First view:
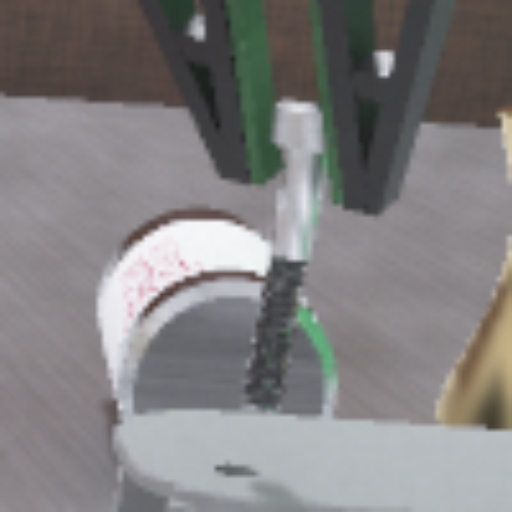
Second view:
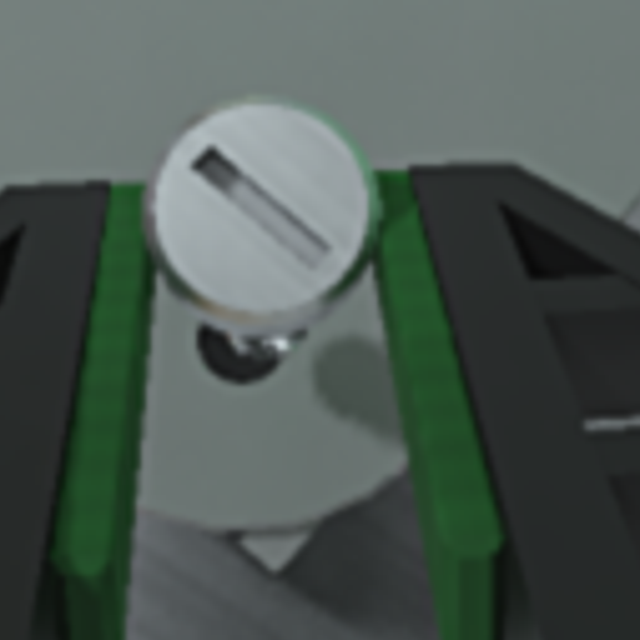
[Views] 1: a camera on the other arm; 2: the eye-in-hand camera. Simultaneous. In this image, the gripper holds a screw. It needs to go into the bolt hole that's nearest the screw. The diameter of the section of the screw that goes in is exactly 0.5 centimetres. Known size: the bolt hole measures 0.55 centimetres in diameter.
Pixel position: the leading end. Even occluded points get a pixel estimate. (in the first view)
[260, 407]
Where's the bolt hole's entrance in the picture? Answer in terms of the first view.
[236, 470]
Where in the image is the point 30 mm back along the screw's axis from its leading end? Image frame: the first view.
[309, 147]
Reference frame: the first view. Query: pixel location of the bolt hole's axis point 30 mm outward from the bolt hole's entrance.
[270, 217]
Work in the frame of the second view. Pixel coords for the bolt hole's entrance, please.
[241, 339]
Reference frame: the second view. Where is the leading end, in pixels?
[266, 317]
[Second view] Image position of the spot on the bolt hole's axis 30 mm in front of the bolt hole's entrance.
[220, 305]
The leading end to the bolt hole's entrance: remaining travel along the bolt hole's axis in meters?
0.0081 m
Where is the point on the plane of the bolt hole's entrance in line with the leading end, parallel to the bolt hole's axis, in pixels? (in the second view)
[269, 325]
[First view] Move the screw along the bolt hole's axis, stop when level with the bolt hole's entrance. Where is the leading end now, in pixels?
[251, 473]
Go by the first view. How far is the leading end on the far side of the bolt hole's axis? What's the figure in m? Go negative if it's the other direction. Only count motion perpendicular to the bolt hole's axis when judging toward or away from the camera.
-0.0003
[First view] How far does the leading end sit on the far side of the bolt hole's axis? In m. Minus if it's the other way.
-0.0003
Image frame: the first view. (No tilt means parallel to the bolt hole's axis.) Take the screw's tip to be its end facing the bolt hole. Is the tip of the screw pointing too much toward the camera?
Yes
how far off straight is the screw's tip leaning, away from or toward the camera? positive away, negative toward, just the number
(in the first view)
-2°
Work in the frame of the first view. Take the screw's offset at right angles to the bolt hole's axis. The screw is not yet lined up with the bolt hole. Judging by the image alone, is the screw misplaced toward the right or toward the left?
Toward the right
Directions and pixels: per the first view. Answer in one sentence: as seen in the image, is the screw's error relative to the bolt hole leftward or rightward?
Its error is rightward.
